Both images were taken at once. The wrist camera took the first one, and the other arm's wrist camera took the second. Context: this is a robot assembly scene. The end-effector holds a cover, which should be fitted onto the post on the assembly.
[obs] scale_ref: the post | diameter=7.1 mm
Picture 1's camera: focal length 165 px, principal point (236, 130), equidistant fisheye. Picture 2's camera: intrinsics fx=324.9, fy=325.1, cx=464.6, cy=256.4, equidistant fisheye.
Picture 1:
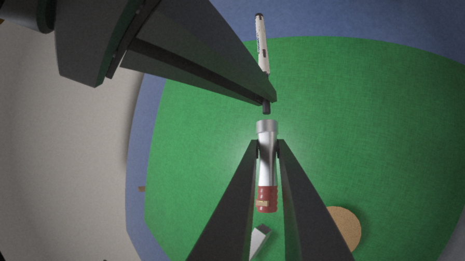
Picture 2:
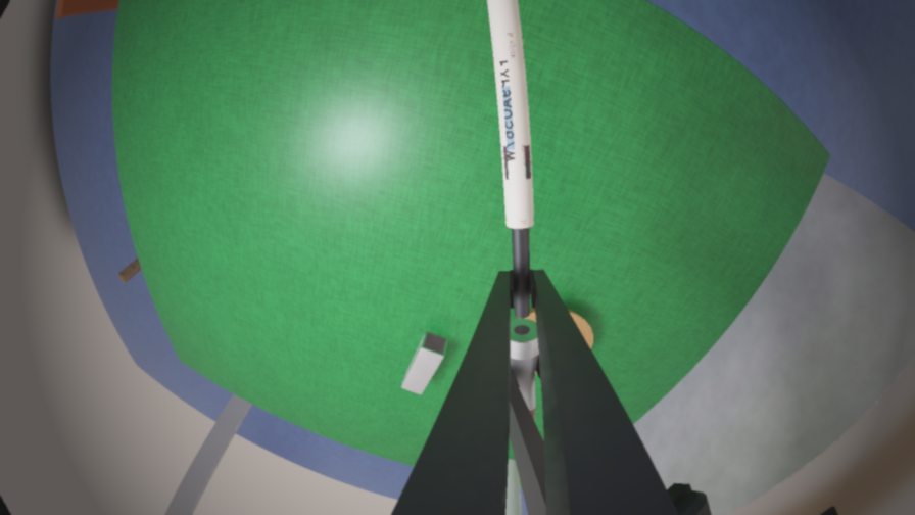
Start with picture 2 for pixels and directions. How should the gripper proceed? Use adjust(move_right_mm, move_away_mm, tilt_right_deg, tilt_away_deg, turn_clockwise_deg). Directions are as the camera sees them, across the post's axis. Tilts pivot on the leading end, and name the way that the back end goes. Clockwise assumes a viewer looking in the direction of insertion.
adjust(0.0, 0.0, 0, 0, 0)
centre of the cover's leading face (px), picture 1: (267, 122)
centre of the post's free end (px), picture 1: (266, 113)
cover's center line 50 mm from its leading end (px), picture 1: (267, 182)
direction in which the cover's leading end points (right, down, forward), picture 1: [0.03, -0.96, 0.29]
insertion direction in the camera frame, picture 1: [0.03, -0.96, 0.29]
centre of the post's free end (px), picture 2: (522, 313)
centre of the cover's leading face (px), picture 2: (522, 329)
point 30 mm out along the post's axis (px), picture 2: (521, 363)
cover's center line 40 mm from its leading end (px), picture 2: (521, 388)
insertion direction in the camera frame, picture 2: [-0.09, -0.91, -0.40]
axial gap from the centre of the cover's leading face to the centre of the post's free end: 8.9 mm
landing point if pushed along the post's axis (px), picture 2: (522, 313)
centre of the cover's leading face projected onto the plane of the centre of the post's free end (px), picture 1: (266, 113)
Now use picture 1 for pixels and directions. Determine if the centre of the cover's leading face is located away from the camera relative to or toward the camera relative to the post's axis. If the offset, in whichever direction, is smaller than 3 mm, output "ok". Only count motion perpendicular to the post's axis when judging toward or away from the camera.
ok
